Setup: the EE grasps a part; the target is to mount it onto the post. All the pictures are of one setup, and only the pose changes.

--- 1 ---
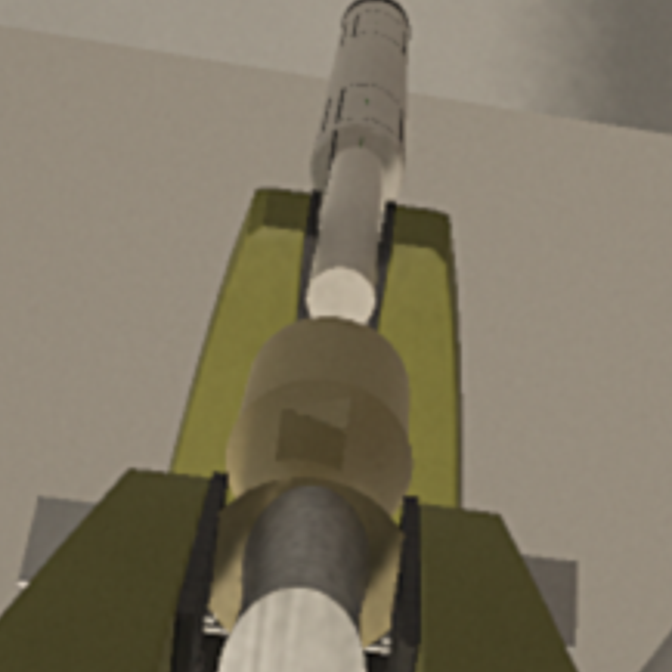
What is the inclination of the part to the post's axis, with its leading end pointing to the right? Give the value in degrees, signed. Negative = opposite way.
0

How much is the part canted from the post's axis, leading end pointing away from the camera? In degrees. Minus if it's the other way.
0
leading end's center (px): (329, 389)
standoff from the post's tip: 25 mm

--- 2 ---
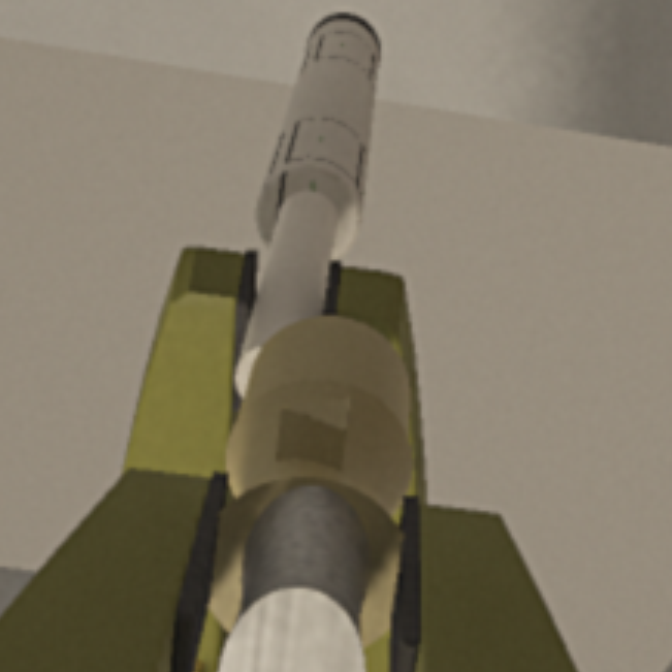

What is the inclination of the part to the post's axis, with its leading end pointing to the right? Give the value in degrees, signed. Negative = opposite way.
0

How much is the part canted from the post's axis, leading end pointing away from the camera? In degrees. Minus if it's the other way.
0
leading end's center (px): (329, 389)
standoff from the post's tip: 1 mm

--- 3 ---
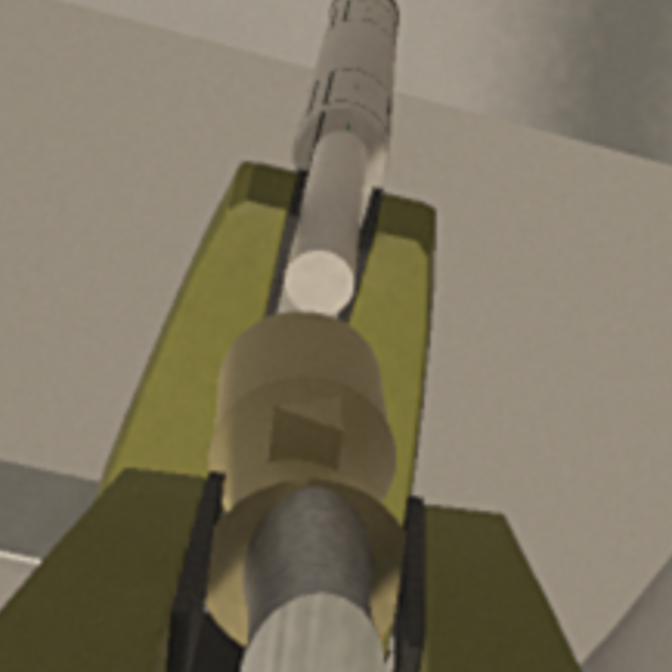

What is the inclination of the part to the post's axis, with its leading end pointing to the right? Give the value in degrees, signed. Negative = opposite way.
-5

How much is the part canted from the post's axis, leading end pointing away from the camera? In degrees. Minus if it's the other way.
0
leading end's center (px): (300, 384)
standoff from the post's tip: 22 mm

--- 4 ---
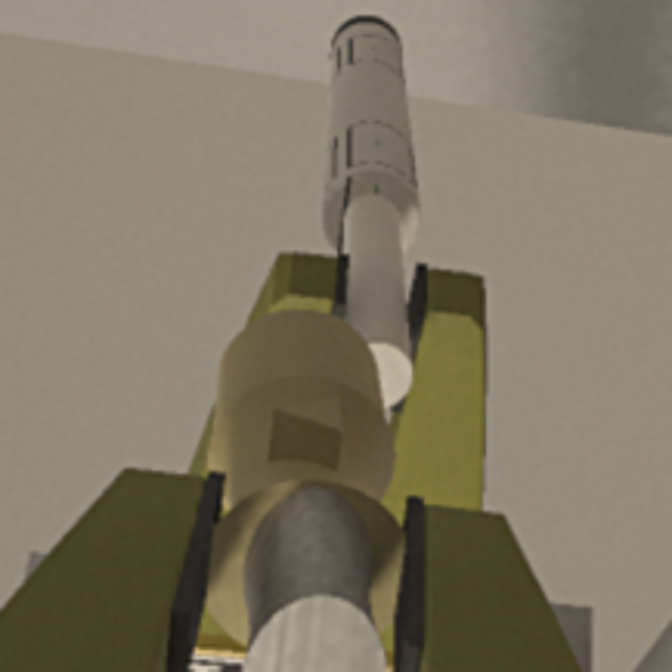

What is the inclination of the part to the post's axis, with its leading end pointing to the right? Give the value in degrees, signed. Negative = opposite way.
-3

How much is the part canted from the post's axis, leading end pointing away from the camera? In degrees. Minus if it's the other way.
-1
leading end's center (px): (298, 382)
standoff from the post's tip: 12 mm

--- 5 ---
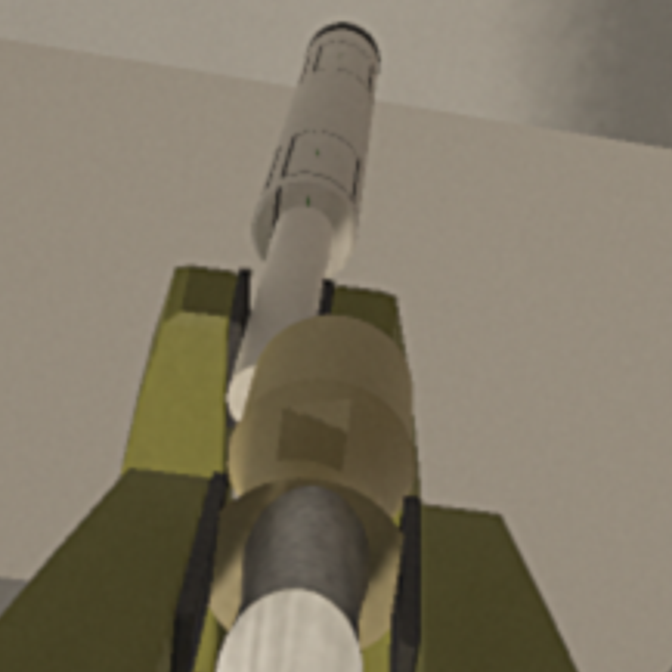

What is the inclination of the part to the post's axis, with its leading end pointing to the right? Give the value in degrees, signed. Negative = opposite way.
0

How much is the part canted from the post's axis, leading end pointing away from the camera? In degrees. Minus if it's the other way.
0
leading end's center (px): (332, 388)
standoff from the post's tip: 0 mm

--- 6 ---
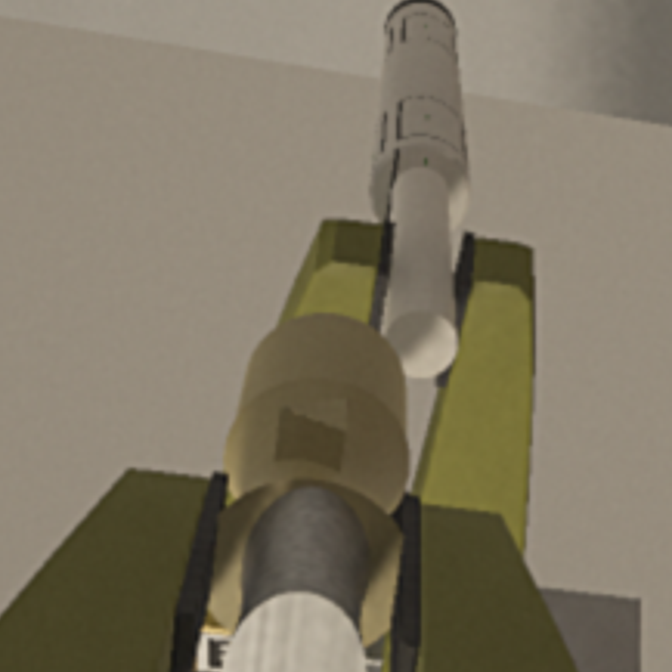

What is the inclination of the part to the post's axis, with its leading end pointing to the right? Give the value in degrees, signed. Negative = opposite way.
-1

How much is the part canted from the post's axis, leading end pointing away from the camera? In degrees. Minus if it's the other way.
0
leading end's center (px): (325, 386)
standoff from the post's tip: 9 mm

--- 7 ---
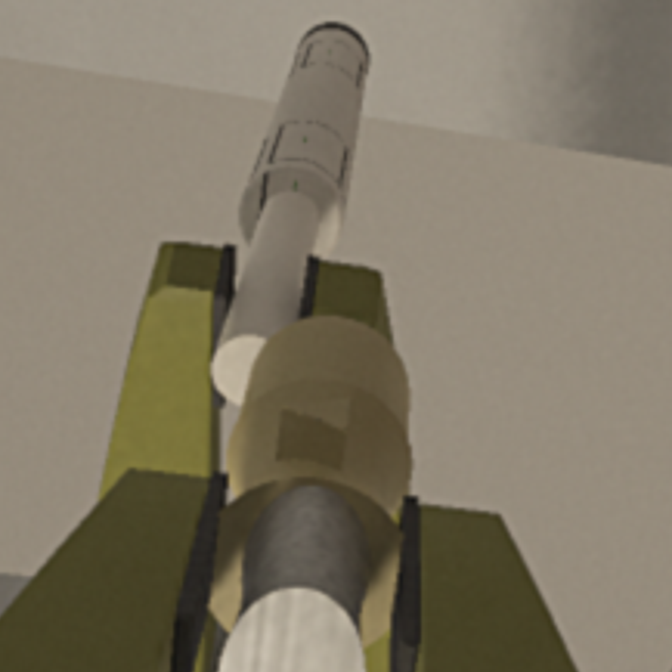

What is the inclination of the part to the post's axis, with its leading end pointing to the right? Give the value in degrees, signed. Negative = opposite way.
0

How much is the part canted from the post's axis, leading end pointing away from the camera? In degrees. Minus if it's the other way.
-1
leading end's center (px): (329, 389)
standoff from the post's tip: 1 mm

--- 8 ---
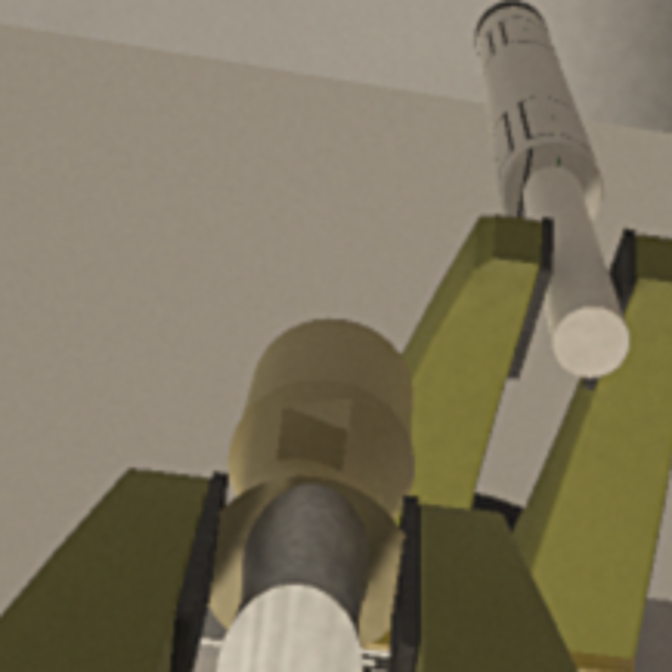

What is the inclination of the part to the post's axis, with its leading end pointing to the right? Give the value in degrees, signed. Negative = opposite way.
0

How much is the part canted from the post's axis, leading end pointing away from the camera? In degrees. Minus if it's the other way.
0
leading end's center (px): (332, 392)
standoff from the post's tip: 5 mm
